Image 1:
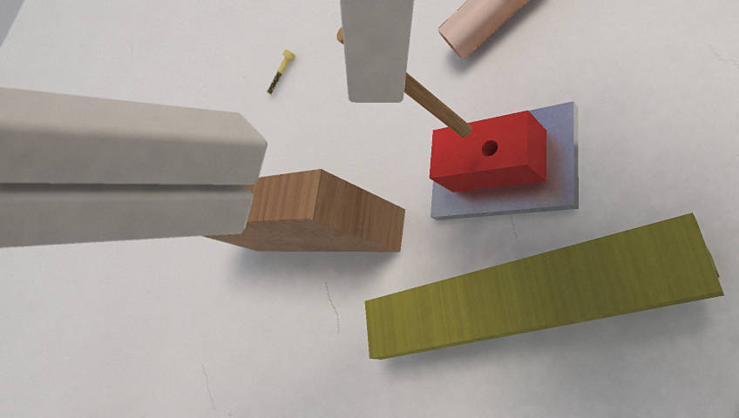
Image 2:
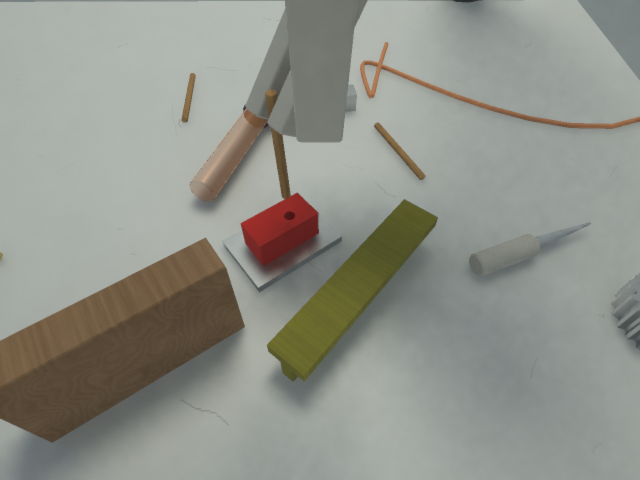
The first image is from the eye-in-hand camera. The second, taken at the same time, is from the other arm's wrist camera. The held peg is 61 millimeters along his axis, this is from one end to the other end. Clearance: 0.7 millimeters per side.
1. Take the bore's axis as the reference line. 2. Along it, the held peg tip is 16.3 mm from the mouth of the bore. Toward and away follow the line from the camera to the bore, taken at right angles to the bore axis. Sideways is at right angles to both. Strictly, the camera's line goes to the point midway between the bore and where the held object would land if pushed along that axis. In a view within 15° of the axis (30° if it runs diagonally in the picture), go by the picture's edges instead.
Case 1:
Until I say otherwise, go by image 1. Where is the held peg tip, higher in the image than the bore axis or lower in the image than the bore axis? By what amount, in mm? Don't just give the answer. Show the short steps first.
Tip at (465, 131), bore at (489, 148)
Gap along the axis ≈ 16.3 mm
Pushed straight in, it lands at (487, 148)
Its miss has a component of 1.9 px down in the image
Scale that way ≈ 2.89 px/mm
Offset = 1.9 / 2.89 = 0.7 mm
Final answer: Lower, 0.7 mm
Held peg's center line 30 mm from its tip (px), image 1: (414, 89)
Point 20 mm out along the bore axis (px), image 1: (462, 126)
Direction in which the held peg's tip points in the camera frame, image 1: [0.63, 0.29, 0.72]
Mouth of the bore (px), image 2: (289, 215)
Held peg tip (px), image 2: (286, 196)
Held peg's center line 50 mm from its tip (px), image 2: (274, 115)
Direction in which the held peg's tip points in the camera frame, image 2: [0.05, 0.61, 0.79]
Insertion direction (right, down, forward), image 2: [0.01, 0.61, 0.79]
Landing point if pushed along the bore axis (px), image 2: (288, 216)
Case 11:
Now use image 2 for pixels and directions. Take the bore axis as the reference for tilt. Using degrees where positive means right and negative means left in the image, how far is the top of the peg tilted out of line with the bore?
-2°
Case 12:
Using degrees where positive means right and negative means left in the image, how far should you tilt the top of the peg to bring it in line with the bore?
2°
